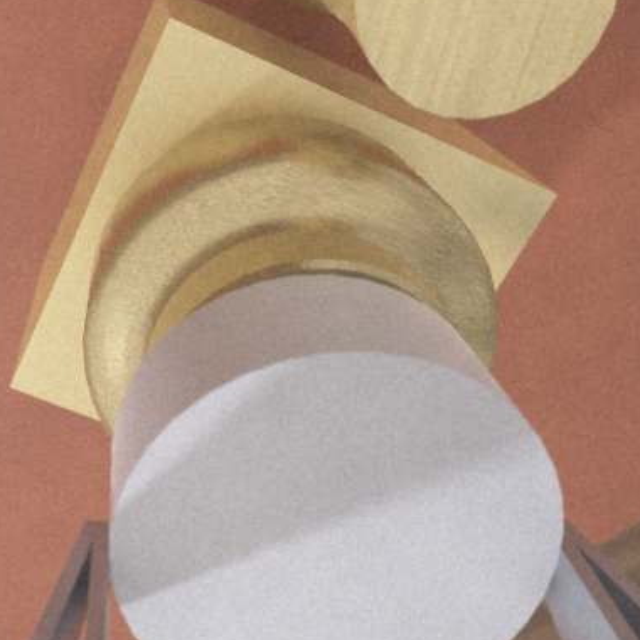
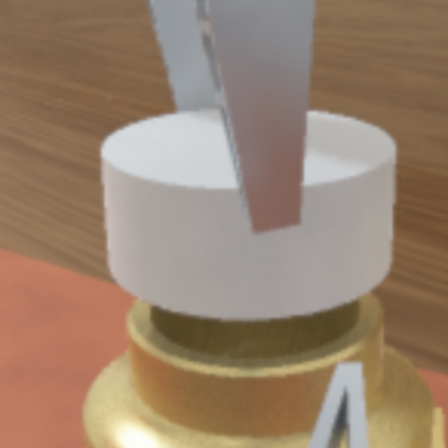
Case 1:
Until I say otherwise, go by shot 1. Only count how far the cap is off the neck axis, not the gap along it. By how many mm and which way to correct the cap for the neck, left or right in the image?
2.6 mm right
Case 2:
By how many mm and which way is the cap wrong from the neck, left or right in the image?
2.6 mm left
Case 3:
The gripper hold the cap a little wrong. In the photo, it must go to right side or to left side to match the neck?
Right side
